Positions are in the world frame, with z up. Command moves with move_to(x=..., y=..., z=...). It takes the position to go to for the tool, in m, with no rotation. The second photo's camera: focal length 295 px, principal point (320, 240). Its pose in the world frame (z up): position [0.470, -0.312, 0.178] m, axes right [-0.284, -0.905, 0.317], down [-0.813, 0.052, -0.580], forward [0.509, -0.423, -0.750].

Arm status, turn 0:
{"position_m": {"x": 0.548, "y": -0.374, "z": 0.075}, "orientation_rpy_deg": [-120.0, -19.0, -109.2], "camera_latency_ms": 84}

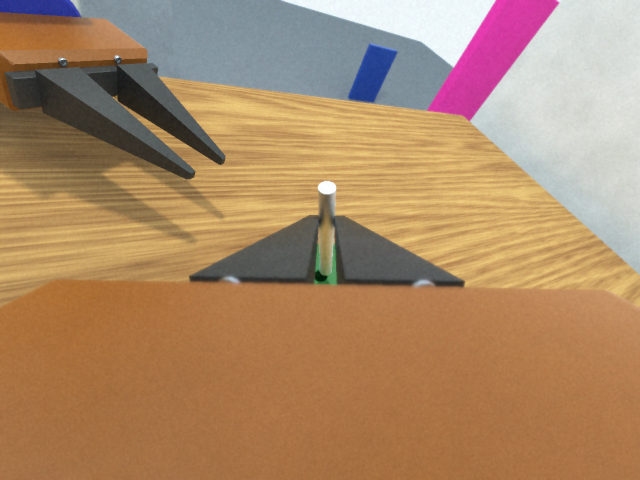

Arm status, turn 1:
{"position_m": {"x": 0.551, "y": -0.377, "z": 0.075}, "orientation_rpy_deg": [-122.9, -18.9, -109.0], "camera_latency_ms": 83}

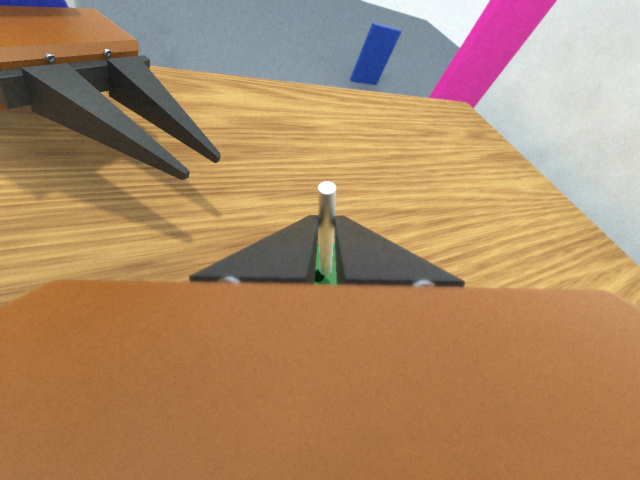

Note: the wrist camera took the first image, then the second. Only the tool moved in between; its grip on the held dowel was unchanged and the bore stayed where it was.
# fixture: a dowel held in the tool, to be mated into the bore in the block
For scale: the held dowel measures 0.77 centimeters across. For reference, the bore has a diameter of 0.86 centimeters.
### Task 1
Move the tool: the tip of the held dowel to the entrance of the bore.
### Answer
move_to(x=0.553, y=-0.376, z=0.064)
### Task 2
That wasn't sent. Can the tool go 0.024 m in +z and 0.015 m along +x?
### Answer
move_to(x=0.566, y=-0.377, z=0.099)
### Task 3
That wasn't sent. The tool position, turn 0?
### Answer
{"x": 0.548, "y": -0.374, "z": 0.075}
